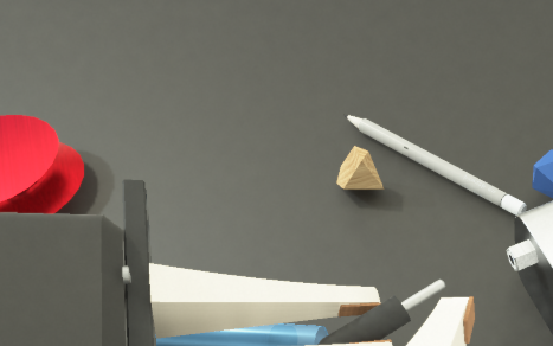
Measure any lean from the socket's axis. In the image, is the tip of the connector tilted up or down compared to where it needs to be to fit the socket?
up
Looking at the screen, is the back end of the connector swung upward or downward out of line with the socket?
downward
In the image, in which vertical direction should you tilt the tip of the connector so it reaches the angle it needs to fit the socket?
Down
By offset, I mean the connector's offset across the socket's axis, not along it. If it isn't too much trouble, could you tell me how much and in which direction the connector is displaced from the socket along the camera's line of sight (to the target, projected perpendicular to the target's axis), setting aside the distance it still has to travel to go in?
3.9 mm away from the camera
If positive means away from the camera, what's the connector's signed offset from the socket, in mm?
+3.9 mm
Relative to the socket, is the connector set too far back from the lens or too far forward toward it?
Too far back from the lens, 3.9 mm.
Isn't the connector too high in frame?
Yes
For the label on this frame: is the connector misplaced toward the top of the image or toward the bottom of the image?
Top
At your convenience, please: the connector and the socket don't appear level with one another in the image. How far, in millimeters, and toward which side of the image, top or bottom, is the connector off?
Toward the top, 1.8 mm
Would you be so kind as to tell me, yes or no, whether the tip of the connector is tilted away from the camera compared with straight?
Yes
